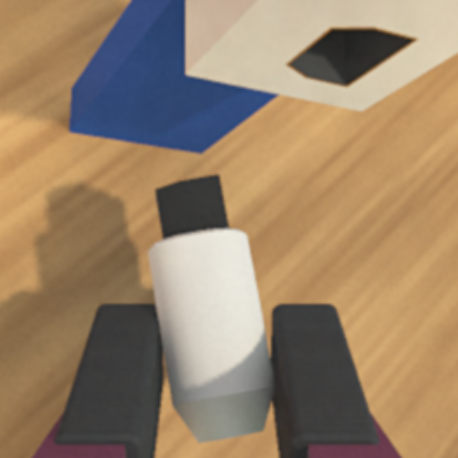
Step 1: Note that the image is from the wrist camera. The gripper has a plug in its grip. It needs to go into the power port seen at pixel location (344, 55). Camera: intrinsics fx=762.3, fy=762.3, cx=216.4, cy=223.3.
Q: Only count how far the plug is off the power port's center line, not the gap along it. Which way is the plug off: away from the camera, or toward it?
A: away
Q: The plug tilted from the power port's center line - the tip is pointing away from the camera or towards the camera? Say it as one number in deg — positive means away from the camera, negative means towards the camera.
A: -2
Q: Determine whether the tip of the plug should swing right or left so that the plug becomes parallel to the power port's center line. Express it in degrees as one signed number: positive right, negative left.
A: 10
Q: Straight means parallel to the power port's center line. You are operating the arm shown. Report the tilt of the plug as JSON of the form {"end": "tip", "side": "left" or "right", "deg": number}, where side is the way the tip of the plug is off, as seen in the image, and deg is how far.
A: {"end": "tip", "side": "left", "deg": 10}
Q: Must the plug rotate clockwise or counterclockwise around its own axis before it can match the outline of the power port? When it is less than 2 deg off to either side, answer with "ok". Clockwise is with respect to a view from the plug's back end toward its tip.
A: Clockwise
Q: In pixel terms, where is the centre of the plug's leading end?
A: (188, 191)
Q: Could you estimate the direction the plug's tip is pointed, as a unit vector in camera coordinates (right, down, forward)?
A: [-0.17, -0.95, 0.24]
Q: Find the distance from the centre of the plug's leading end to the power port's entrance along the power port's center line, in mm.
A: 8 mm
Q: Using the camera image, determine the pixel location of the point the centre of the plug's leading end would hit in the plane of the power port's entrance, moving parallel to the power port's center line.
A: (188, 146)
